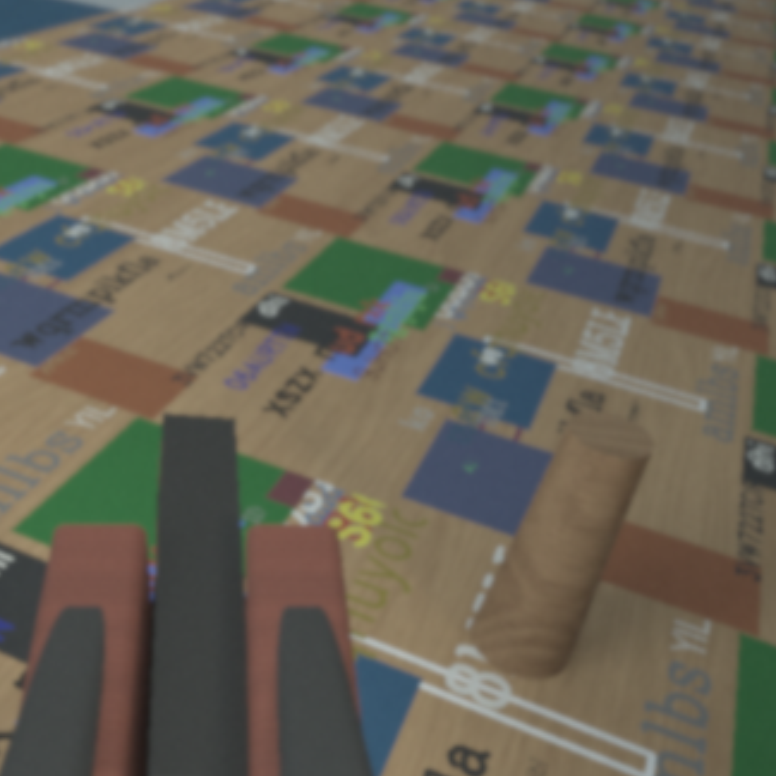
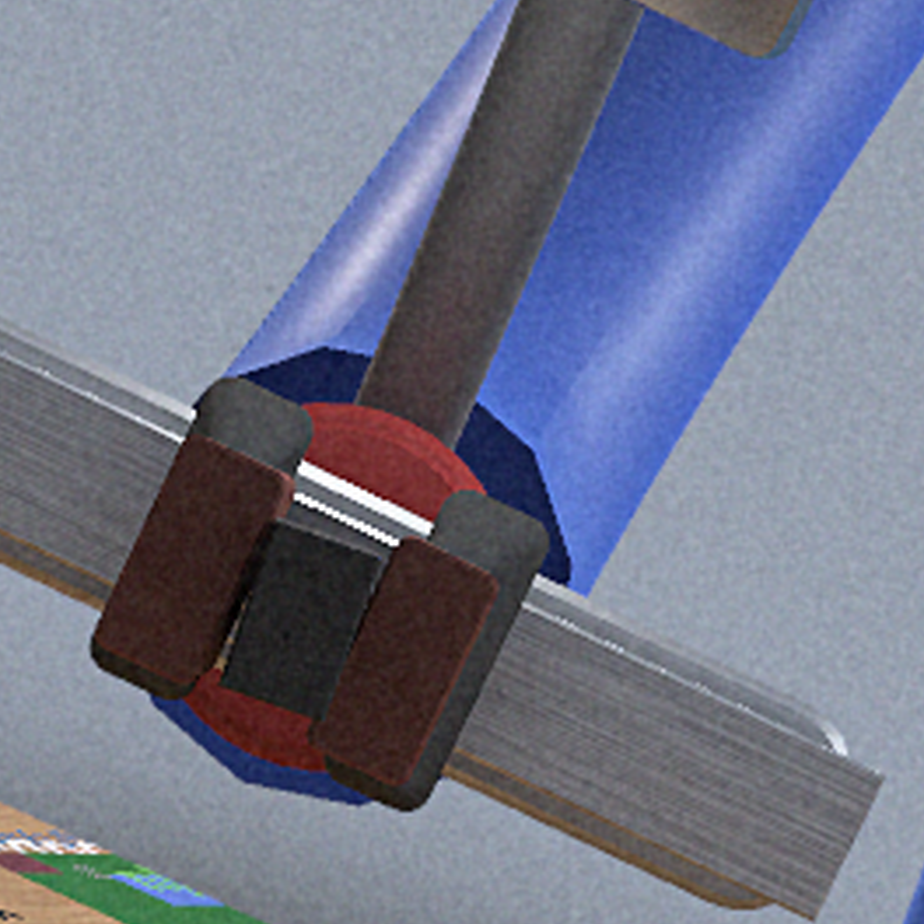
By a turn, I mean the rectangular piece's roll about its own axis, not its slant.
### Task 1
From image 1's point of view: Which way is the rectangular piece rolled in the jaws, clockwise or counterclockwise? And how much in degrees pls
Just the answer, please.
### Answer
clockwise, 6.0 deg
